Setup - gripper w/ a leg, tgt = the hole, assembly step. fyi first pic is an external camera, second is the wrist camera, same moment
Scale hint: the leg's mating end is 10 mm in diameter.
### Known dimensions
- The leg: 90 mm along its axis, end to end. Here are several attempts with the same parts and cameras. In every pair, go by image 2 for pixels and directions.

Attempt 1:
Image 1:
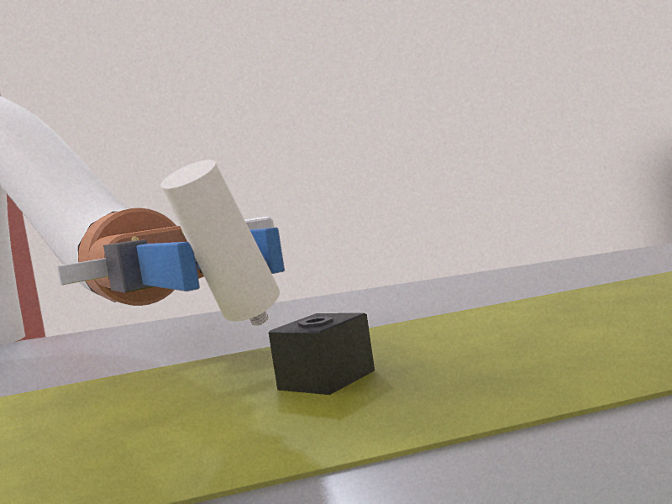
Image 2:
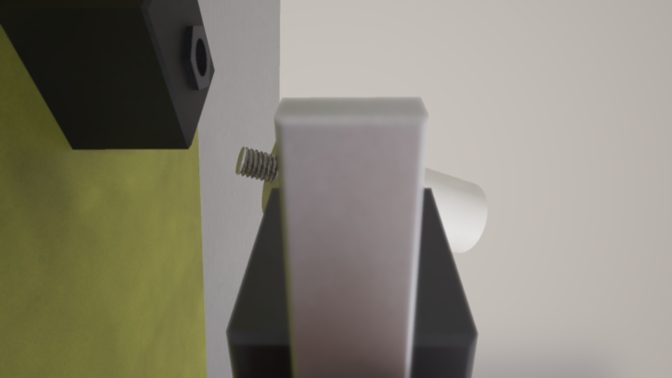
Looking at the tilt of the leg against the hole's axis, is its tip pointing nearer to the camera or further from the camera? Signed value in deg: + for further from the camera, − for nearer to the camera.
-20
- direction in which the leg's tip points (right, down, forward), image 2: [-0.91, -0.23, -0.35]

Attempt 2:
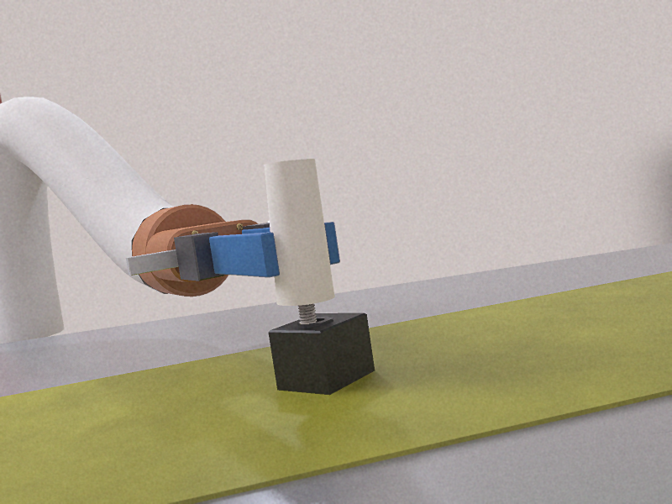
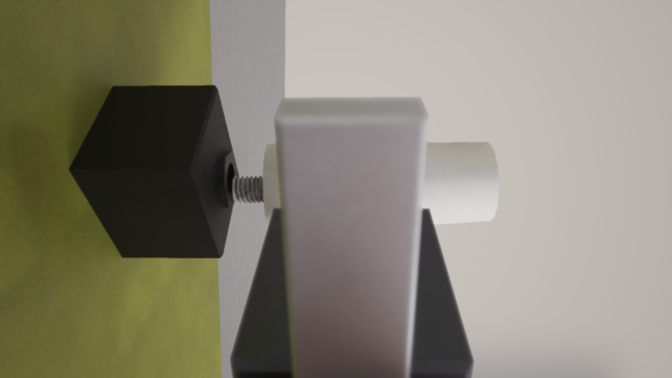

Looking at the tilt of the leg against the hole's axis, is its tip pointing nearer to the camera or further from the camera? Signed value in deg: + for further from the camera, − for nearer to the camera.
0
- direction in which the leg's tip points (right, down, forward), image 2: [-1.00, 0.03, 0.02]

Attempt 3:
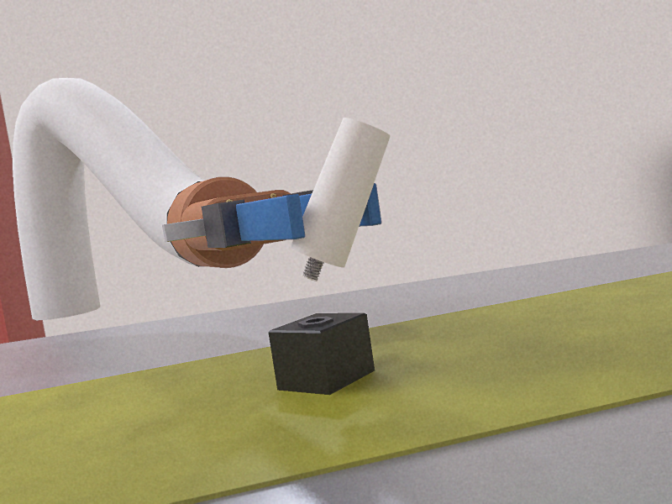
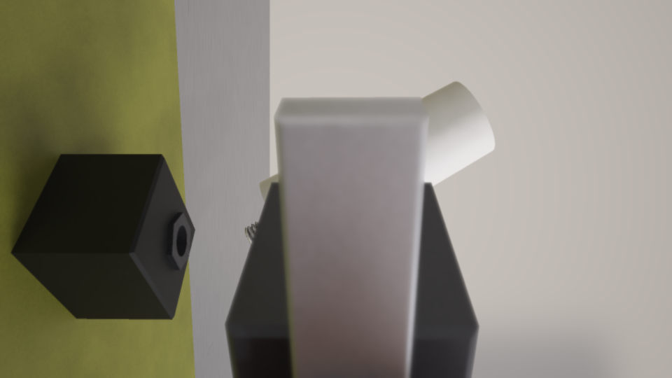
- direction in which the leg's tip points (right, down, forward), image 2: [-0.87, 0.49, 0.02]

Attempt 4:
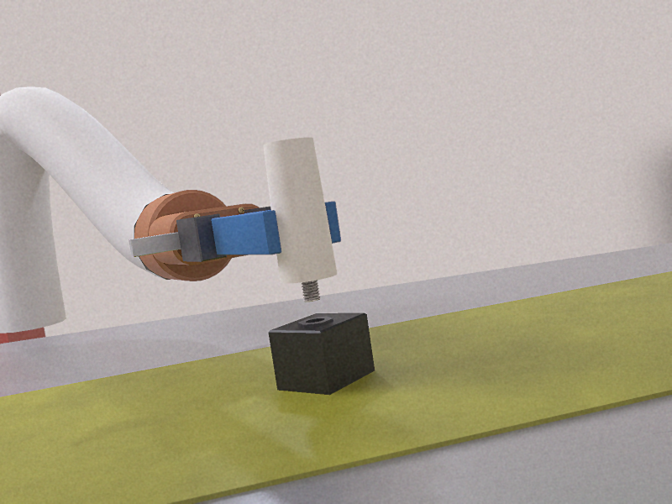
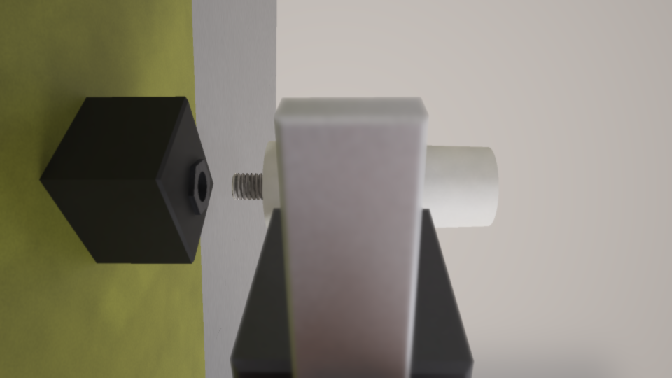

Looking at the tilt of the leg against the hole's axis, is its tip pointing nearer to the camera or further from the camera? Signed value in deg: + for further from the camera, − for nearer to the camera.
0
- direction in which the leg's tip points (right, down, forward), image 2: [-1.00, 0.00, 0.03]

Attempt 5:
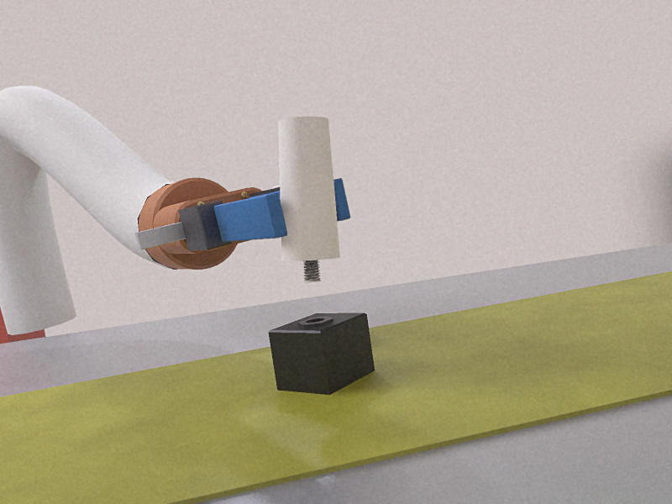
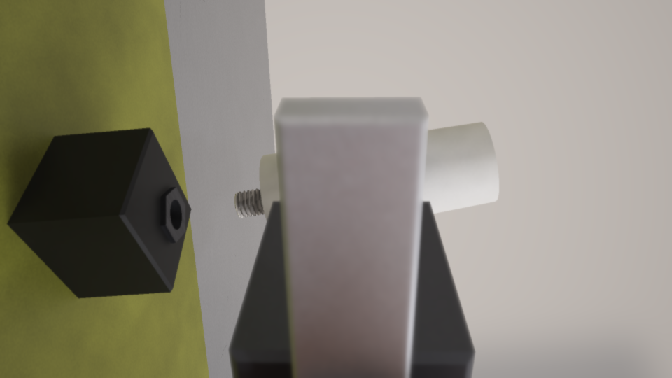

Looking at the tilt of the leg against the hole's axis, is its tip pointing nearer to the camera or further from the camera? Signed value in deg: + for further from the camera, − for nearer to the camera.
2
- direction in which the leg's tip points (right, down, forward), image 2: [-0.98, 0.17, 0.10]
